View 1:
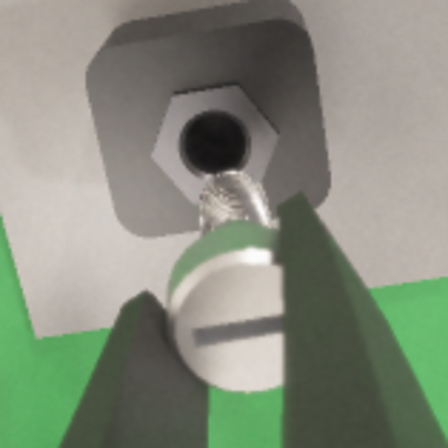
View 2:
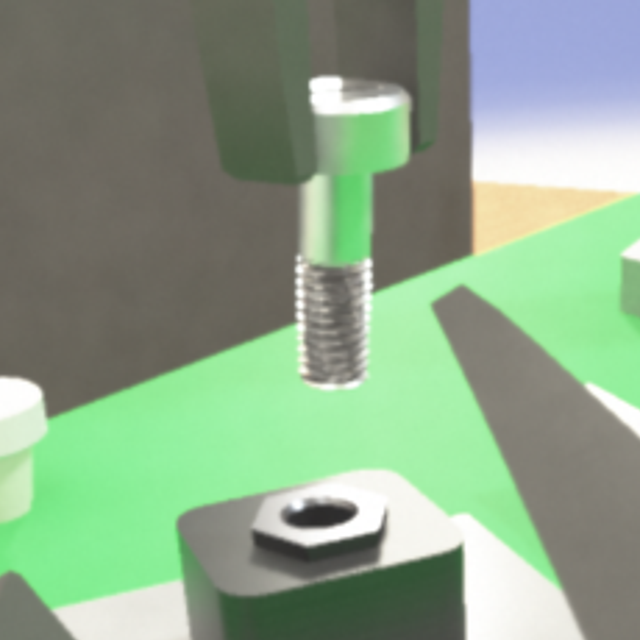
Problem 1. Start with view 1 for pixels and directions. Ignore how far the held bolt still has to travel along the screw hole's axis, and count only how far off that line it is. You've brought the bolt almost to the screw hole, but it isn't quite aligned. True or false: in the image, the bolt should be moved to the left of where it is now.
True
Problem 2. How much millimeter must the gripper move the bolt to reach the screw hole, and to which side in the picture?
3.9 mm to the left
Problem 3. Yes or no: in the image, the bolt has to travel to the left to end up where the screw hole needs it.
Yes
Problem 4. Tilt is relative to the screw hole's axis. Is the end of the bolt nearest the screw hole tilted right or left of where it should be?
left
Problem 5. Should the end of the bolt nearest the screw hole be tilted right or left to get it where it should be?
right
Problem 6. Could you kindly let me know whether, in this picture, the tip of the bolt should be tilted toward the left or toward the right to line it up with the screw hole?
The tip should be tilted toward the right.
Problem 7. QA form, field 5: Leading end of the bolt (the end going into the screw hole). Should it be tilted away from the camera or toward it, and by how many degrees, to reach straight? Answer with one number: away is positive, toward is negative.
4°
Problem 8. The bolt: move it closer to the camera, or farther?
Closer
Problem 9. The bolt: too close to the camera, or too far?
Too far
